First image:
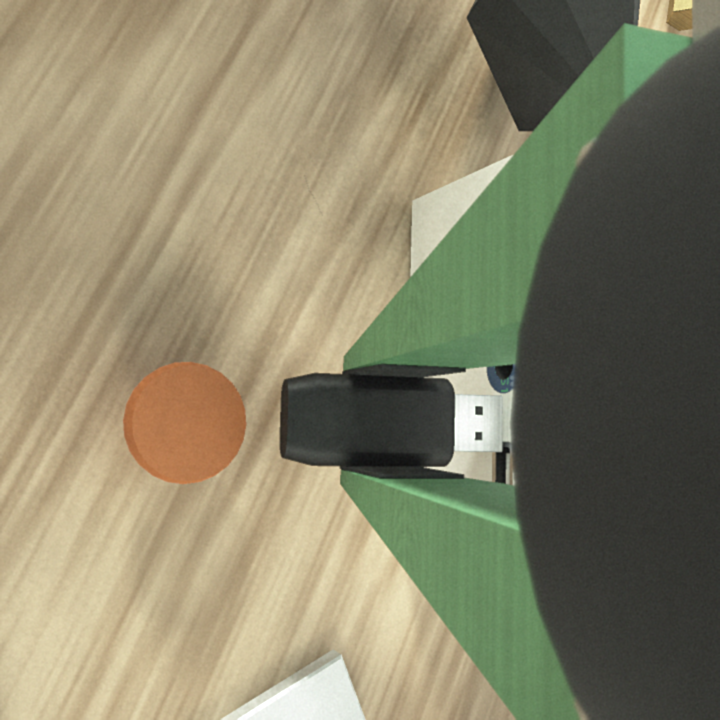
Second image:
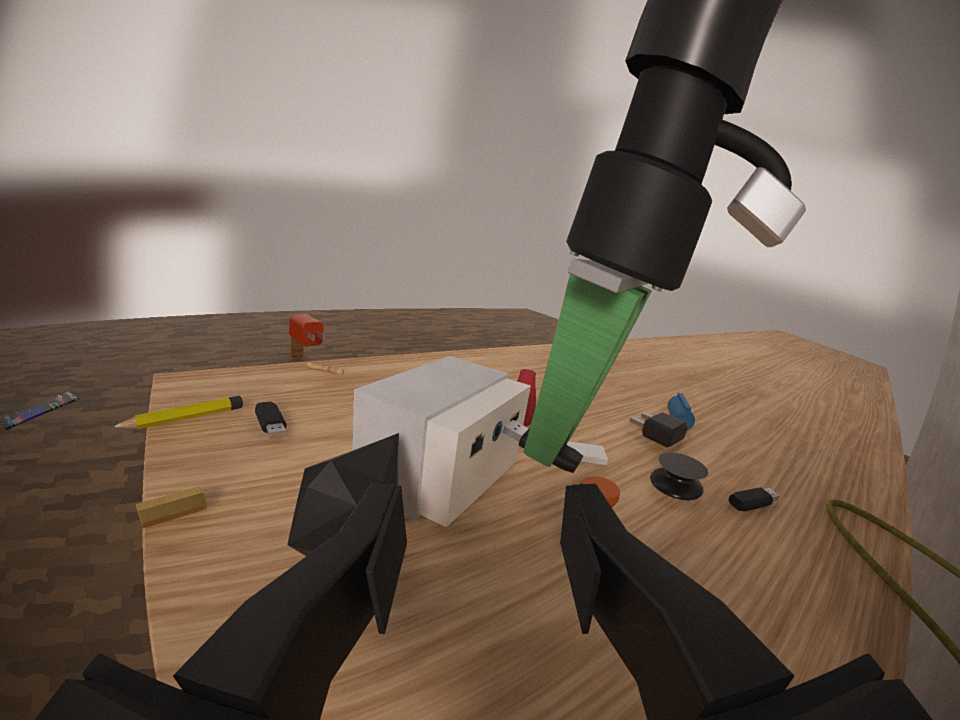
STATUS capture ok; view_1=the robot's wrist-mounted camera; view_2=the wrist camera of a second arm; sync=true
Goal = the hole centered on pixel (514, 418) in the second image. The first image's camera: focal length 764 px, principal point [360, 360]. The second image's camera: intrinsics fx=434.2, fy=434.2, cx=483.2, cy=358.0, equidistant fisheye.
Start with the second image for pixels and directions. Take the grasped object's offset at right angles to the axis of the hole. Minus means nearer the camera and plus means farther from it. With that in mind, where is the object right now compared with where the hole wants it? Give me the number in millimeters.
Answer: -9.5 mm
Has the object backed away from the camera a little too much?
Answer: No
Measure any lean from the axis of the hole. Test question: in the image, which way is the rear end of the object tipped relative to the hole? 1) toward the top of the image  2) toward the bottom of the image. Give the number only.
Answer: 2
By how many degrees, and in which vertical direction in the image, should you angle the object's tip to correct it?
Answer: 10° down
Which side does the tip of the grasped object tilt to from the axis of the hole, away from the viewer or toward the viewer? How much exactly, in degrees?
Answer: Toward, 5°
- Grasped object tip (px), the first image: [498, 423]
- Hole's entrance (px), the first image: [502, 475]
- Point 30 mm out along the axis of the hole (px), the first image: [380, 476]
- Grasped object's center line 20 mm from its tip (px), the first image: [411, 421]
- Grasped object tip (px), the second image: [507, 425]
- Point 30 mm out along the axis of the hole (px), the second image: [560, 433]
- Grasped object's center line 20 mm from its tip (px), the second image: [537, 442]
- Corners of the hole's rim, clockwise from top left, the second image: [510, 417], [519, 411], [517, 418], [509, 425]
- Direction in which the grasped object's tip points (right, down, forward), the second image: [-0.84, -0.43, 0.35]
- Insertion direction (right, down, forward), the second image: [-0.87, -0.25, 0.41]
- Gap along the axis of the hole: 0.6 mm
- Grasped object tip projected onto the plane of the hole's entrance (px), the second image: [506, 425]
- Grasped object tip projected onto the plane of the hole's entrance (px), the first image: [500, 423]
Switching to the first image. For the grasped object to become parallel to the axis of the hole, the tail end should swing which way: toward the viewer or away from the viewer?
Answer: Toward
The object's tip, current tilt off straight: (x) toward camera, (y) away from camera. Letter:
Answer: x
